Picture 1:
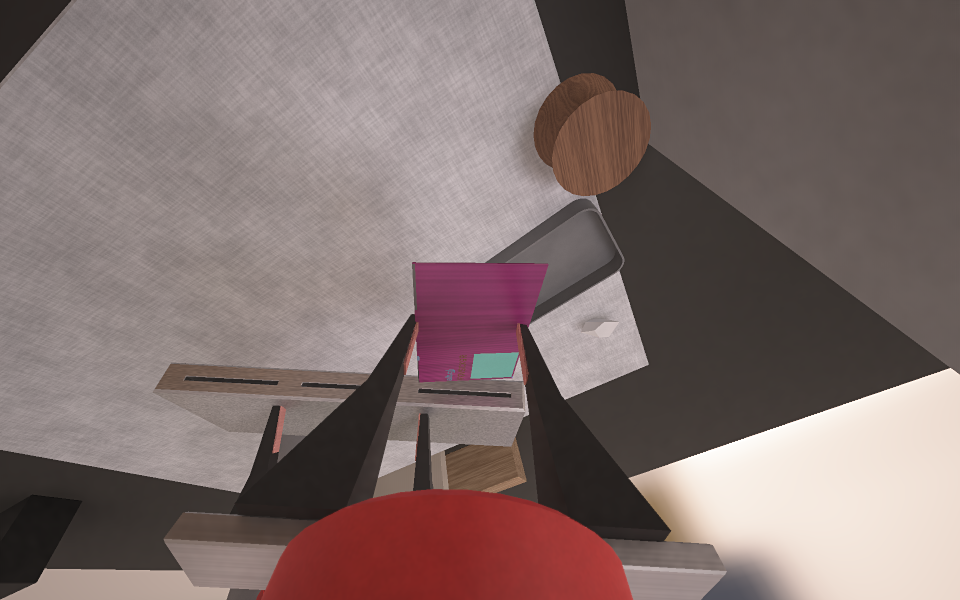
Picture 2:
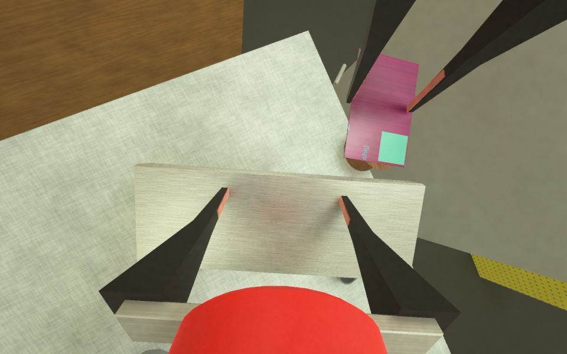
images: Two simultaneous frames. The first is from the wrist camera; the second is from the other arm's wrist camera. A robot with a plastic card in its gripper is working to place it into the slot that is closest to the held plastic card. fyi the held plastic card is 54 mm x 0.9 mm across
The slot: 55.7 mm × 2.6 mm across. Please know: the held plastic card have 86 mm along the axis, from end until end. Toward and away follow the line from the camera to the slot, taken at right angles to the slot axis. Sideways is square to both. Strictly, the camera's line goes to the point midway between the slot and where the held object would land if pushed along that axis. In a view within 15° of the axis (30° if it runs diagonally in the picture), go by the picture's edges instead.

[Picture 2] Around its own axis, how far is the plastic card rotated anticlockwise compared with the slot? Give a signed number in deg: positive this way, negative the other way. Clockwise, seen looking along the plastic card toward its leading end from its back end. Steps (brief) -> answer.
Across its leading end, its midline runs from (345, 157) to (402, 167)
Matched to the slot, that would run from (343, 158) to (405, 167)
So it's rolled about 8° anticlockwise
Answer: 8
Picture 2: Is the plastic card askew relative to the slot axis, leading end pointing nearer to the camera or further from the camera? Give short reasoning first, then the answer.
If it were straight, the plastic card would be seen about 90° from end-on
It's seen about 98° from end-on
Its back end leans 98 - 90 = 8° further from the camera, so its leading end points nearer to the camera
Answer: Nearer
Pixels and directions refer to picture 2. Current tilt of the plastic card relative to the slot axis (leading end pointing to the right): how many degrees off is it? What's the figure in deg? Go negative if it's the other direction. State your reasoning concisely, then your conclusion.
Leading end at (374, 162)
50 mm back along its center line: (383, 101)
If it were straight, that would be at (383, 97)
The difference has a component of 0.4 px to the right
At about 1.4 px/mm, that's 0.4 / 1.4 = 0.3 mm
Its back end leans asin(0.3 / 50) = 0° that way
Answer: 0
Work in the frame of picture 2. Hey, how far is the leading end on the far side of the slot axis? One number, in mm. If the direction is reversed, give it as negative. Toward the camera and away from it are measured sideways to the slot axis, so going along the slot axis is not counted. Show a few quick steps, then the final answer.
Picture 2: leading end at (374, 162), slot at (373, 179)
Picture 1: leading end at (466, 379), slot at (464, 392)
Let g be the gap along the axis, d the offset away from picture 2's camera, and s the offset to the right in picture 2
s ≈ -0.4 mm
In picture 2 it looks 13.5 mm out along the axis: 1.0 g + 0.08 d = 13.5
In picture 1 it looks 7.3 mm out along the axis: 0.38 g + 0.81 d - 0.45 s = 7.3
Solving: g = 13.3 mm, d = 2.6 mm
Answer: 2.6
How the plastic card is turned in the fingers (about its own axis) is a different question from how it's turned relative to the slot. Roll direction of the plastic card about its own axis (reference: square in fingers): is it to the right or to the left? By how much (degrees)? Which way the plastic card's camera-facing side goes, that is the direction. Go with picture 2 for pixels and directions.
8° right
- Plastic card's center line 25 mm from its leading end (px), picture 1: (469, 354)
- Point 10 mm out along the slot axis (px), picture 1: (464, 386)
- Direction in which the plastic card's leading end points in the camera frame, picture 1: [-0.10, 0.68, 0.73]
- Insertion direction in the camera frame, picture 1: [-0.03, 0.58, 0.81]
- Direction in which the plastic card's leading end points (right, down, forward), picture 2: [-0.14, 0.99, 0.01]
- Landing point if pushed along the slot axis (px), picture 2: (372, 179)
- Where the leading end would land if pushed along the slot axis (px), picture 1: (466, 389)
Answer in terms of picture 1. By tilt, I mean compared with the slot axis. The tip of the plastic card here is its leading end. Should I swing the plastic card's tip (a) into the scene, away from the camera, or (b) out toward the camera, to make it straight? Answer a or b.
a
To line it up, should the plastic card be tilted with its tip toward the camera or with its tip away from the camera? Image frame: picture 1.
Tilt it 7° with its tip away from the camera.
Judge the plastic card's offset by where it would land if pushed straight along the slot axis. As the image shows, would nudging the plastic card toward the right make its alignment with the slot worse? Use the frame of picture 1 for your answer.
Yes
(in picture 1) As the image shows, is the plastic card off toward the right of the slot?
Yes
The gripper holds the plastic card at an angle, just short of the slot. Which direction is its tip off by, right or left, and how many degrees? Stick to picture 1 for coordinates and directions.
Left, 4 degrees
